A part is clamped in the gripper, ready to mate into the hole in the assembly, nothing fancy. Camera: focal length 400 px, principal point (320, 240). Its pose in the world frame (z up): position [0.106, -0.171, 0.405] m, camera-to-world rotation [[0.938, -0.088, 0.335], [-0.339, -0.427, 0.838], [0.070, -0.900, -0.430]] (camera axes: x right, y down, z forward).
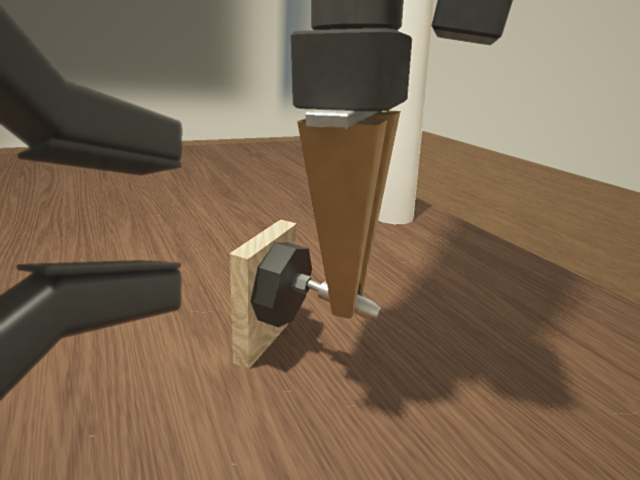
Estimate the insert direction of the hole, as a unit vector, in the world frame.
[-0.72, 0.70, 0.00]
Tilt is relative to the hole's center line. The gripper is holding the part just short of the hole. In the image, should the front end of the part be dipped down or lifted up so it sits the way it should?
down
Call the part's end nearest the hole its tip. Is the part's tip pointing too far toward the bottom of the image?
No
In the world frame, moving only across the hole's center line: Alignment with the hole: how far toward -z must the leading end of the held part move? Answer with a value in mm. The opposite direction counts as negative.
+2
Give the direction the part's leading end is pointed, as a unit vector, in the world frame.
[-0.66, 0.75, 0.08]
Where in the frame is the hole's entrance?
(308, 285)
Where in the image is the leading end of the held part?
(308, 283)
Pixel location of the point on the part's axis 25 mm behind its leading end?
(340, 297)
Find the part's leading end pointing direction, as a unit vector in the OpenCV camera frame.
[-0.87, -0.33, 0.37]
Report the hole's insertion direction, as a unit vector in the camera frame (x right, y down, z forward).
[-0.91, -0.23, 0.34]
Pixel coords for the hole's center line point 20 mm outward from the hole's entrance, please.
(334, 293)
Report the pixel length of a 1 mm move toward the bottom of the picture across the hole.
1.4
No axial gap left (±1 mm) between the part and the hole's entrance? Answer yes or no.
Yes
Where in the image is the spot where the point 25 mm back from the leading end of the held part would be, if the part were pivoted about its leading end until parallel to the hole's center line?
(342, 293)
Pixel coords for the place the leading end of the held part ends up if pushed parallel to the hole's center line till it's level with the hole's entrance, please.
(308, 283)
